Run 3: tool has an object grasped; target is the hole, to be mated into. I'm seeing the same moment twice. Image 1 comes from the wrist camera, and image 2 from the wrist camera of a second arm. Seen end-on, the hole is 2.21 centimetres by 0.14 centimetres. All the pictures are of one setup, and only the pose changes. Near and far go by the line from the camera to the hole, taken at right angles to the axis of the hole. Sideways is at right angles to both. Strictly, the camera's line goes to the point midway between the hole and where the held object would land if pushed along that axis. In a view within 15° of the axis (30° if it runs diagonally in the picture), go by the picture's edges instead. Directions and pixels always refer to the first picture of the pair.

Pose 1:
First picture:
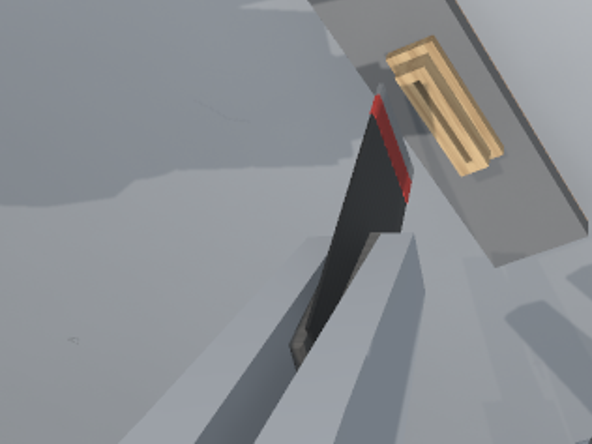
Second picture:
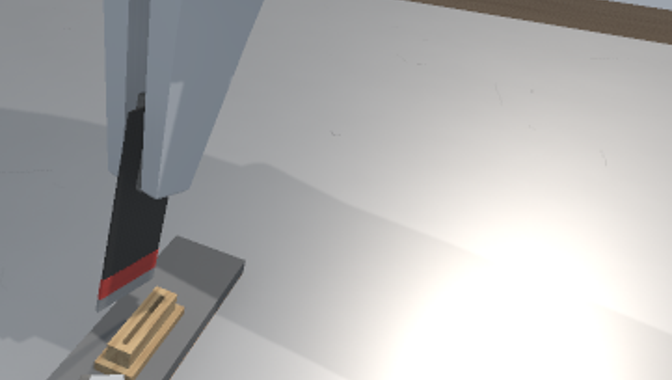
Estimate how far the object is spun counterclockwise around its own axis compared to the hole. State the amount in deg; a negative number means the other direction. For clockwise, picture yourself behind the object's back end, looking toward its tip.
-14
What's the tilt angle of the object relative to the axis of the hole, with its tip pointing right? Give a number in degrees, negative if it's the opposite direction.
-2
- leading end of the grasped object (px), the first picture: (397, 128)

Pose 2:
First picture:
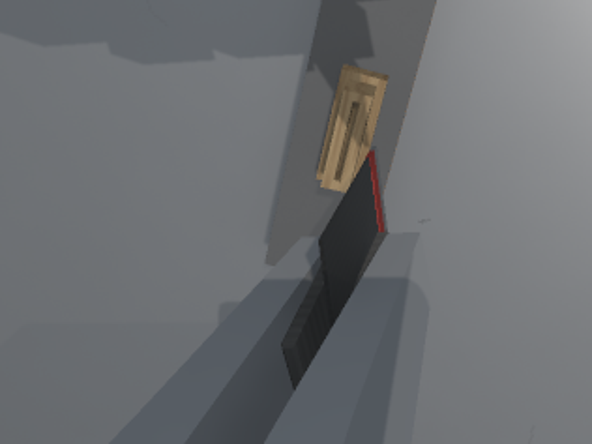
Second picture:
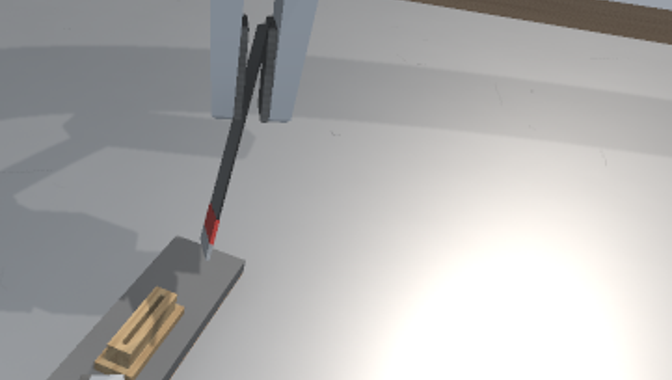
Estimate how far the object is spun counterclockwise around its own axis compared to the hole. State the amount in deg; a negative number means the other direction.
23
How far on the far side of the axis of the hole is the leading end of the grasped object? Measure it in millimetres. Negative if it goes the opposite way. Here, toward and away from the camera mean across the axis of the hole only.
-6
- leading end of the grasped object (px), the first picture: (381, 198)

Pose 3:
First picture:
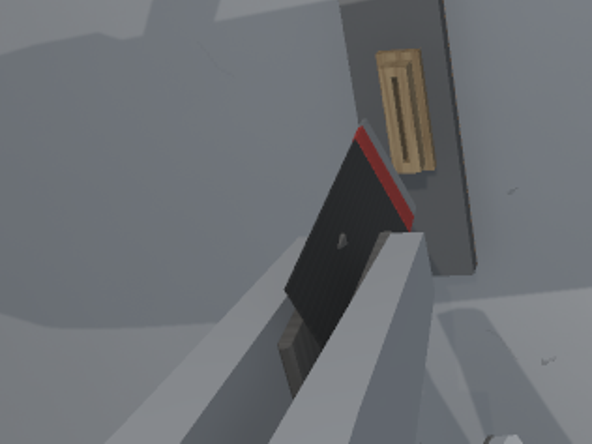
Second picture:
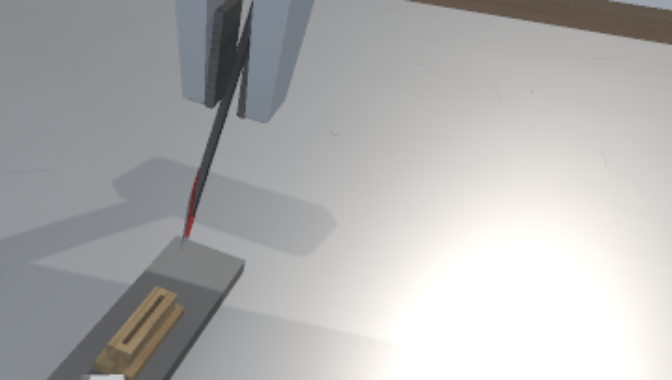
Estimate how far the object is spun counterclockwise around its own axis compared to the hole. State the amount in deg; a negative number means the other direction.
20
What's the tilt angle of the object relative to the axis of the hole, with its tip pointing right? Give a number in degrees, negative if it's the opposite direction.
-7
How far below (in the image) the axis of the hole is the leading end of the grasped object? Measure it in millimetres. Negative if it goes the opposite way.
-4
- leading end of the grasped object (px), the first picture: (389, 163)

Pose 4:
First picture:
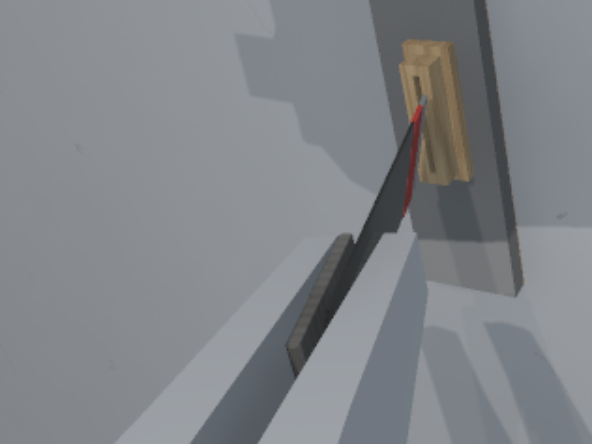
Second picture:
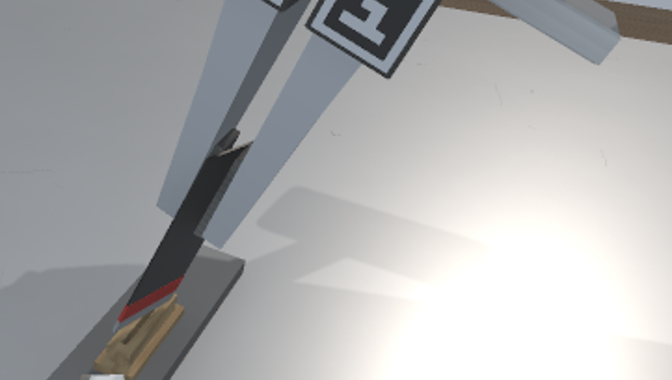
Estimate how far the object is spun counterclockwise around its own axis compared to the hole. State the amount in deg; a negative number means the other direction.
-16
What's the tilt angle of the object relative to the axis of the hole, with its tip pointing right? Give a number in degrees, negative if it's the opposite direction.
-12
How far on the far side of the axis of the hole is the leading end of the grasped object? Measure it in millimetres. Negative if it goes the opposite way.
1
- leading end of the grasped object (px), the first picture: (419, 142)

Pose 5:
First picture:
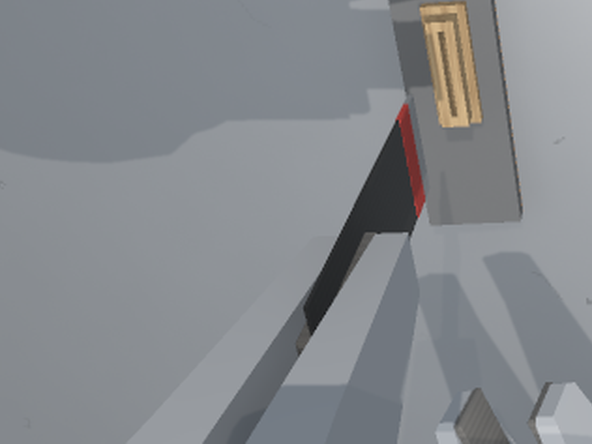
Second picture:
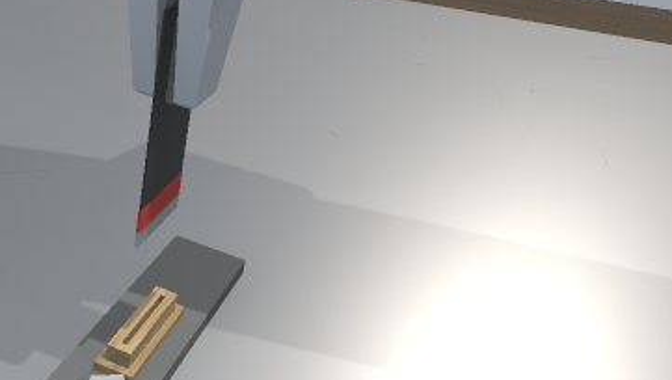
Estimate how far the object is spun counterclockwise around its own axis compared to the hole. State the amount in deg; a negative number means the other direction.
0
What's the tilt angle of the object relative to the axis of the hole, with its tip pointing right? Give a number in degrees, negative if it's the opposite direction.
0
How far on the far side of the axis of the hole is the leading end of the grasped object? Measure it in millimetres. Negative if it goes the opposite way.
0
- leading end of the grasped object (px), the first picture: (419, 142)

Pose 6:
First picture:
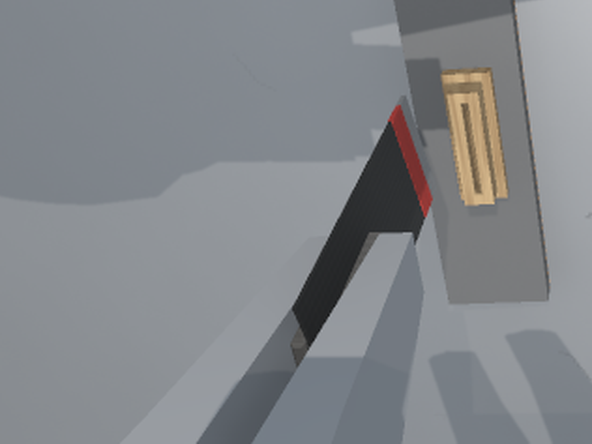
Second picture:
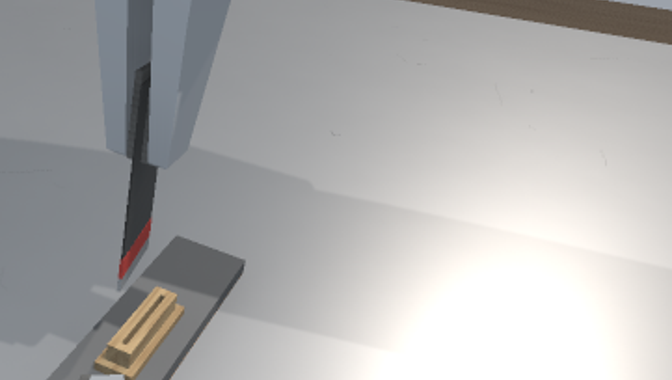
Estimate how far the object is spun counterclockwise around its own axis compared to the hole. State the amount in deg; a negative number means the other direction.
8
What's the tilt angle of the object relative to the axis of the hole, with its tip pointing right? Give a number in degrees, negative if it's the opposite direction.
0
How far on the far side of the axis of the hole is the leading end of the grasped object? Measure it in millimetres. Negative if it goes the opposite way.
-3
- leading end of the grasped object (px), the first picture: (419, 142)
